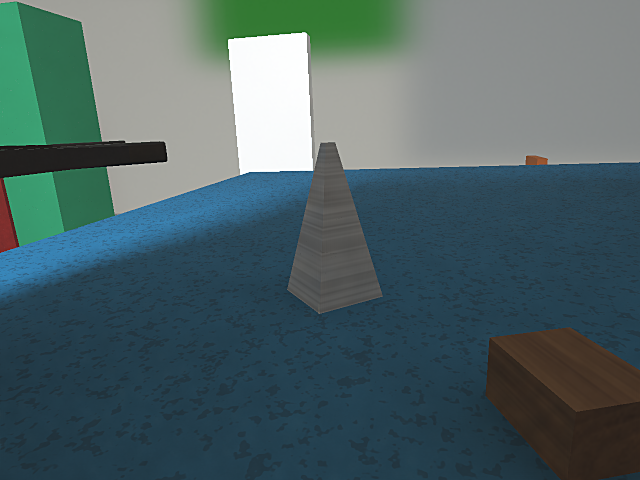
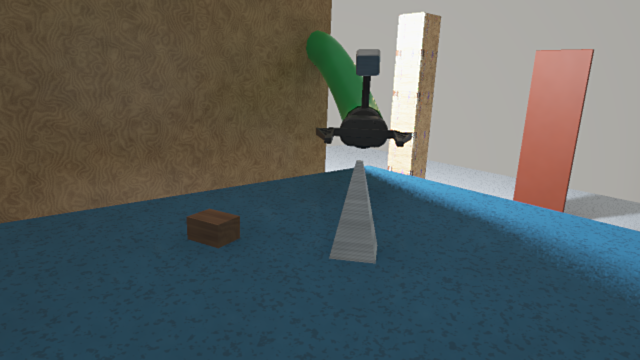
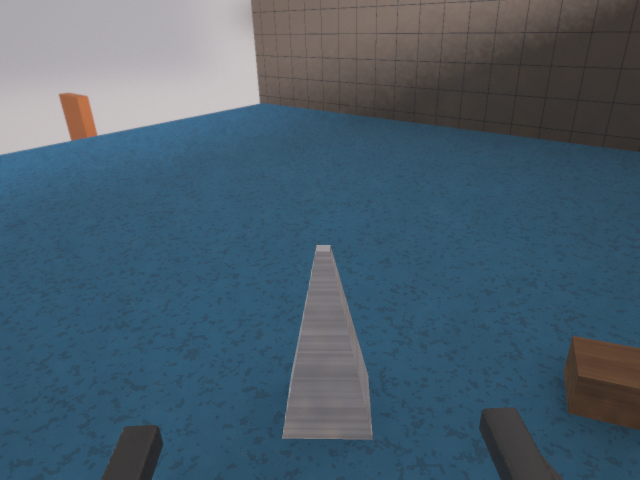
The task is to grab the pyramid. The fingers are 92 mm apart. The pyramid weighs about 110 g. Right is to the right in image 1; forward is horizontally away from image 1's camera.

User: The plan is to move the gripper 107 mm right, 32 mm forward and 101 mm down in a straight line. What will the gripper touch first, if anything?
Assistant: The table
